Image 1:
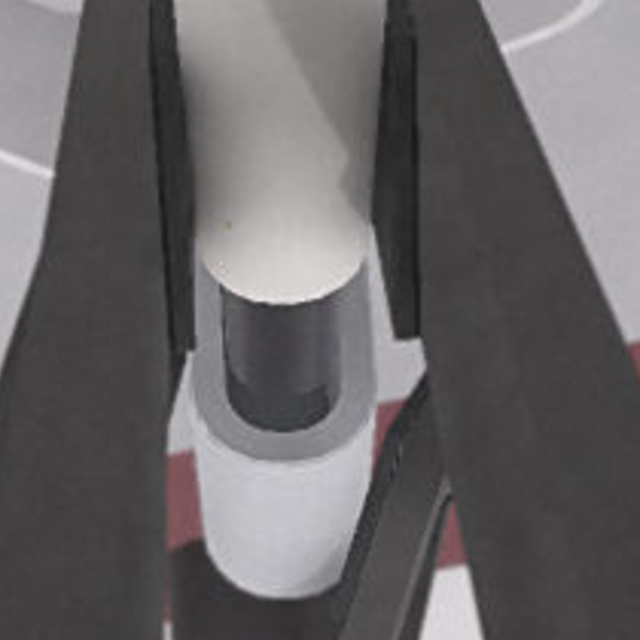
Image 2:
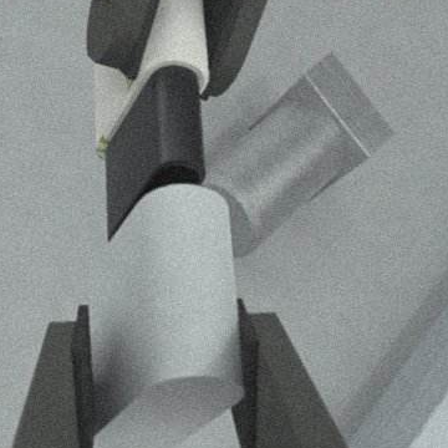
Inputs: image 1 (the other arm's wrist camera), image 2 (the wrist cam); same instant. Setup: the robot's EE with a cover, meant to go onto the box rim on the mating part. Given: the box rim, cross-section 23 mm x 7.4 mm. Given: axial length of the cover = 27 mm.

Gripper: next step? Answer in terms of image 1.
It's lined up and straight, so slide it straight on.
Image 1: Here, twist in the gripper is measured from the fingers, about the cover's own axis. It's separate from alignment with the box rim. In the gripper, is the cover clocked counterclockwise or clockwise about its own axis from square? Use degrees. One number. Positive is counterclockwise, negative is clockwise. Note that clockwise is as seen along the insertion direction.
-25
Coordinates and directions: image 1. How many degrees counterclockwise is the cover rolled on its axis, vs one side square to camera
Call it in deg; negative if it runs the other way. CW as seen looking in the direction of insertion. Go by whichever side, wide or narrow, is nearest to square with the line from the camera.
-2
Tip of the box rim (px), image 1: x=277, y=237
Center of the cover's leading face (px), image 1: x=276, y=274
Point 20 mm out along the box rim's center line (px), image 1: x=279, y=361
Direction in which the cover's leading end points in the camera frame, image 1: [-0.05, -0.48, -0.88]
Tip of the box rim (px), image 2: x=154, y=208
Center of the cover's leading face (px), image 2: x=154, y=242
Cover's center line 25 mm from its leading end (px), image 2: x=163, y=405
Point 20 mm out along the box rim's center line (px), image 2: x=160, y=332
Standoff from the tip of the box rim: 6 mm
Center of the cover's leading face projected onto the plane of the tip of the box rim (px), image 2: x=153, y=209
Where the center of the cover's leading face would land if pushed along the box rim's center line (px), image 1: x=275, y=236
